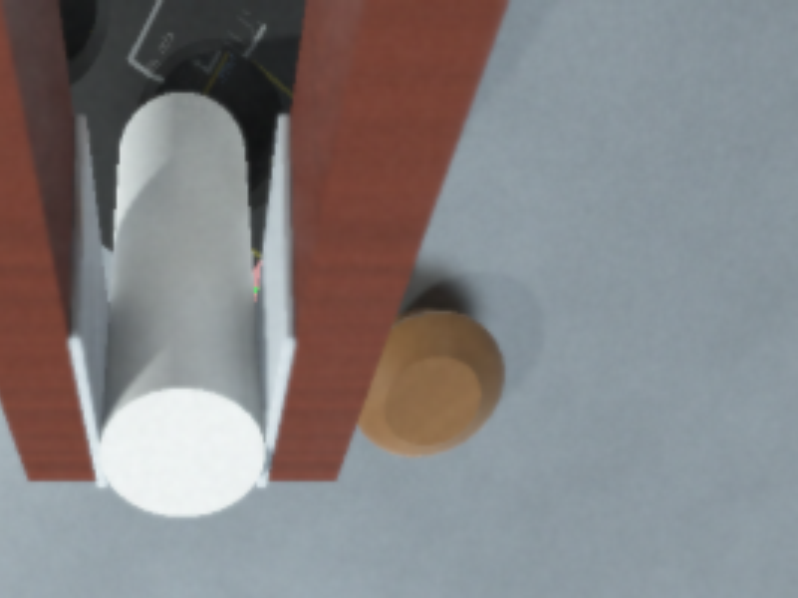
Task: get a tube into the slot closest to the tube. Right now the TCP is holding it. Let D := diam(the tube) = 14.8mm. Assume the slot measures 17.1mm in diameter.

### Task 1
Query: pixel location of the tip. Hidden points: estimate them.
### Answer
[182, 154]

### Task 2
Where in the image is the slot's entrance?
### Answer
[216, 134]

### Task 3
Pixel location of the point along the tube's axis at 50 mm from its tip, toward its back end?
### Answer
[182, 442]

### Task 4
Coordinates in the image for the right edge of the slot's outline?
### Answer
[285, 135]

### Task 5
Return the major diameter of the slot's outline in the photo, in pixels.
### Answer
154 px

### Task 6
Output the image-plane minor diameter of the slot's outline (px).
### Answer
137 px

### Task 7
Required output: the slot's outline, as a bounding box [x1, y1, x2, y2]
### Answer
[147, 54, 285, 208]

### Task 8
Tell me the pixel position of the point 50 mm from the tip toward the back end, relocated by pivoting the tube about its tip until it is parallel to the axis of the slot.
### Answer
[179, 338]

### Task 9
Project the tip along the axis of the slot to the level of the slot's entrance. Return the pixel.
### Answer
[182, 135]

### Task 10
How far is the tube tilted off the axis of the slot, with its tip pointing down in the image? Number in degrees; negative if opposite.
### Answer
-12
